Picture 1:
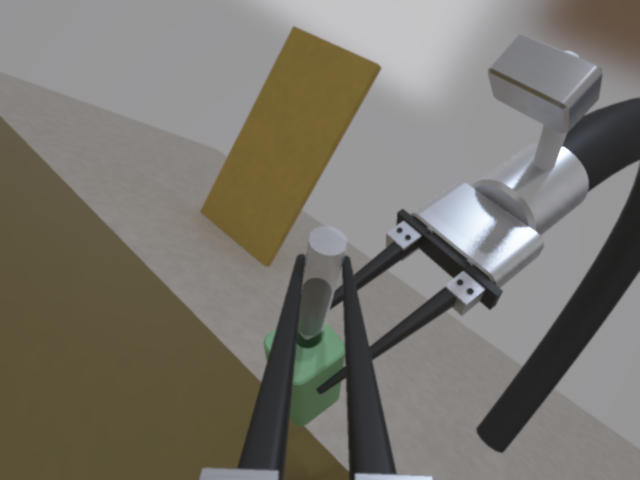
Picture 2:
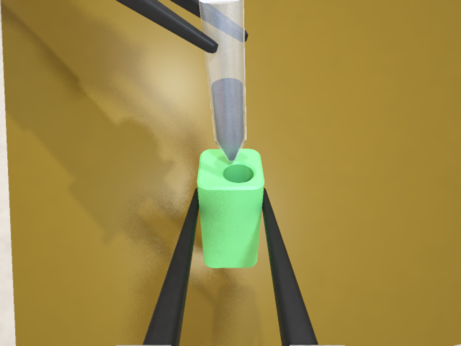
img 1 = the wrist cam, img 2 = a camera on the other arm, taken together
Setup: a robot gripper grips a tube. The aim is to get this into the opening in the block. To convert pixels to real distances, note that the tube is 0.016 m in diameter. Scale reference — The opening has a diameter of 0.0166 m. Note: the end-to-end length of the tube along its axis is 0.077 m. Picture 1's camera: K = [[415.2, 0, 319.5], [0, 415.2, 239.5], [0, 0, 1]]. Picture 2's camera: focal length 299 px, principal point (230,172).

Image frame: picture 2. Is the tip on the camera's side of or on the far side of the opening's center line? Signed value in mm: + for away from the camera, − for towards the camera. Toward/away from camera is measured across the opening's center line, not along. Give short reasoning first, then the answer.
Picture 2: tip at (231,159), opening at (238,171)
Picture 1: tip at (306,336), opening at (307,333)
Let g be the gap along the axis, d the offset away from picture 2's camera, and s the offset to the right in picture 2
s ≈ -3.6 mm
In picture 2 it looks 6.3 mm out along the axis: 0.79 g + 0.61 d + 0.01 s = 6.3
In picture 1 it looks -1.3 mm out along the axis: 0.48 g - 0.48 d + 0.74 s = -1.3
Solving: g = 5.8 mm, d = 2.9 mm
So: 2.9

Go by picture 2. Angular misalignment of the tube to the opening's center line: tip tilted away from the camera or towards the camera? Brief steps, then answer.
Tip at (231,159)
50 mm back along its center line: (225,70)
If it were straight, that would be at (232,64)
The difference has a component of 4.6 px towards the camera
At about 0.79 px/mm, that's 4.6 / 0.79 = 5.8 mm
Its back end leans asin(5.8 / 50) = 7° that way, so its tip points away from the camera
So: Away

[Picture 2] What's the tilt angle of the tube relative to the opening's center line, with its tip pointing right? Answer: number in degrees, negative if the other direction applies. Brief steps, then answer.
Tip at (231,159)
50 mm back along its center line: (225,70)
If it were straight, that would be at (232,64)
The difference has a component of 6.0 px left
At about 2.36 px/mm, that's 6.0 / 2.36 = 2.5 mm
Its back end leans asin(2.5 / 50) = 3° that way, so its tip points right
So: 3
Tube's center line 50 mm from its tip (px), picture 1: (319,280)
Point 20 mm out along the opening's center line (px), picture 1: (307,314)
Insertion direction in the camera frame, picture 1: [-0.01, 0.66, 0.75]
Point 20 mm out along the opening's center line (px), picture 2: (239,139)
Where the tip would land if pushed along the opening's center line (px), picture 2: (231,168)
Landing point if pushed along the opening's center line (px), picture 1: (306,341)
